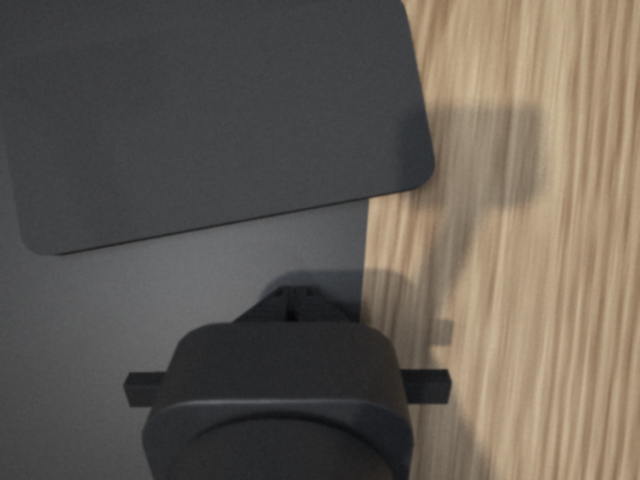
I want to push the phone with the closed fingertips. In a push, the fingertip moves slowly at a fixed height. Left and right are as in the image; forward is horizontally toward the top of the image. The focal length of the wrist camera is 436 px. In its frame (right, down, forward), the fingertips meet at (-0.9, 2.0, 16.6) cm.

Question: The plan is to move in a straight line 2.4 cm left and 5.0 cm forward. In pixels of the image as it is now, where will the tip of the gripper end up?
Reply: (234, 161)

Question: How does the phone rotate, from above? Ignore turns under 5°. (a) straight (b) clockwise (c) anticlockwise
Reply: a

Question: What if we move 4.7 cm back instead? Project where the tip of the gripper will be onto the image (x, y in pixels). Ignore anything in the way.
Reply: (295, 418)

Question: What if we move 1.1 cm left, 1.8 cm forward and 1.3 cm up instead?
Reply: (261, 245)
